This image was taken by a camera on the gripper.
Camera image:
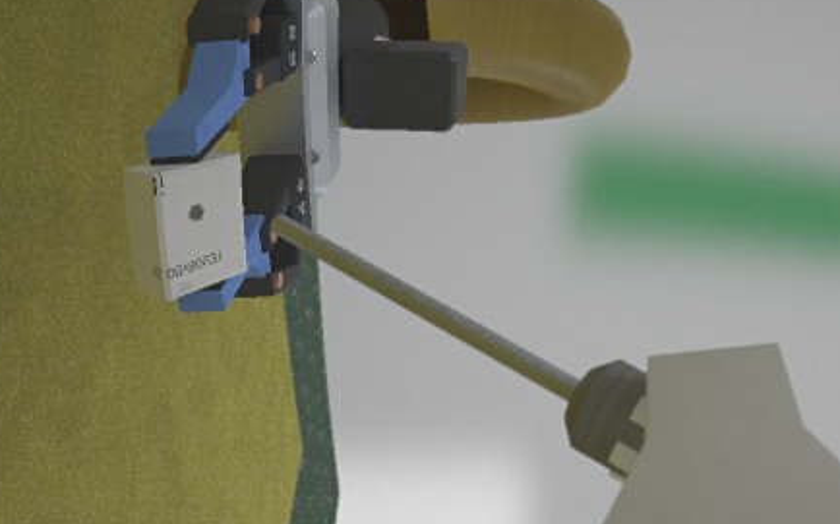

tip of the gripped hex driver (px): (277, 223)
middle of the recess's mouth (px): (196, 213)
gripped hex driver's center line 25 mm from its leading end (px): (367, 274)
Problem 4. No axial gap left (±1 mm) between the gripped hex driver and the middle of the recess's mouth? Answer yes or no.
no
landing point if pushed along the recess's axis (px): (198, 204)
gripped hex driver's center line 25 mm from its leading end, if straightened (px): (365, 244)
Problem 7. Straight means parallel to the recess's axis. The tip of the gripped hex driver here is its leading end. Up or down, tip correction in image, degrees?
Down 11°
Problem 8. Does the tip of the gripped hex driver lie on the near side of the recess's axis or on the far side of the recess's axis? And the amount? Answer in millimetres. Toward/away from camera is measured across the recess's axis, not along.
0 mm
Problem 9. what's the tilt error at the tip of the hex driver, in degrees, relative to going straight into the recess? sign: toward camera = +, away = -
+8°
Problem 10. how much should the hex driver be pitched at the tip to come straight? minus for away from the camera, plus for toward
-8°
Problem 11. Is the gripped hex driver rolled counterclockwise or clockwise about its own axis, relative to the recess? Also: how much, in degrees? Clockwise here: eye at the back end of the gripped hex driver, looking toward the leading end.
Hard to tell from this view: probably between 14 degrees clockwise and 18 degrees counterclockwise. I'd look again from closer, or from another side.
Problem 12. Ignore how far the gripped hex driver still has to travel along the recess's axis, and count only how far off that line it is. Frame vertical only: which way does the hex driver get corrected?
Toward the bottom
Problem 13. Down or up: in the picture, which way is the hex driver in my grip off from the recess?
up
